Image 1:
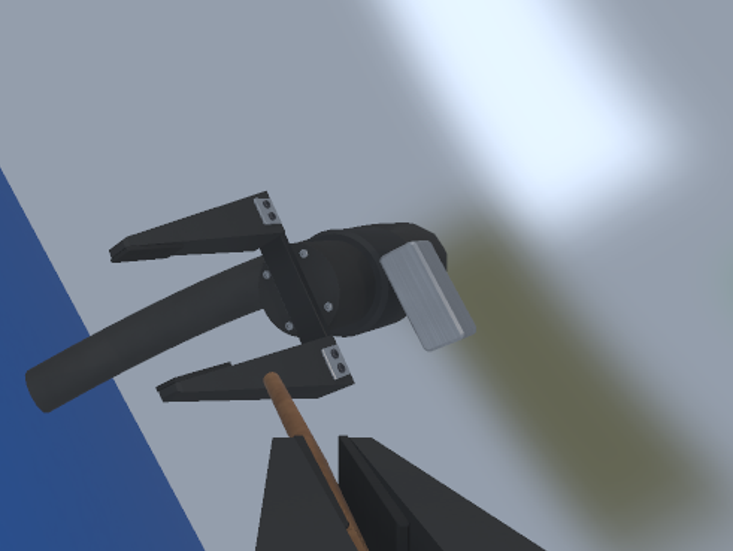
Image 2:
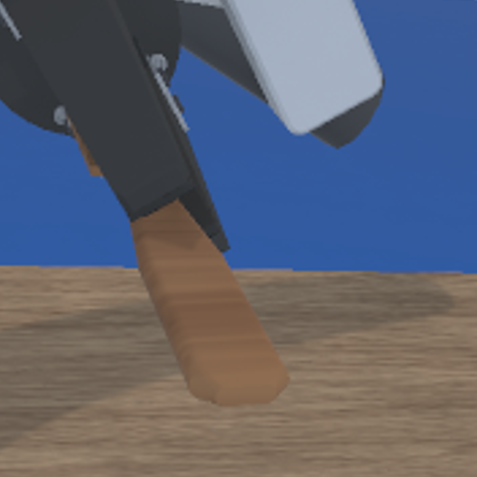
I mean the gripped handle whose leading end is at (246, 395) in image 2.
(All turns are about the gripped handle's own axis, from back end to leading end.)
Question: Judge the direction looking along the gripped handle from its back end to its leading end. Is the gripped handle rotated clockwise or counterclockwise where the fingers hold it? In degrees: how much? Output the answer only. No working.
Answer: counterclockwise, 29°

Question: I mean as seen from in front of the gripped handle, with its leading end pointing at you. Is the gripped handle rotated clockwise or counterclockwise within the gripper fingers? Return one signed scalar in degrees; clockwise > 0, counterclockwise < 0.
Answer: 29

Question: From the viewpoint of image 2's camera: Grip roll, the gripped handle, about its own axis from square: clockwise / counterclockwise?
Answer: clockwise
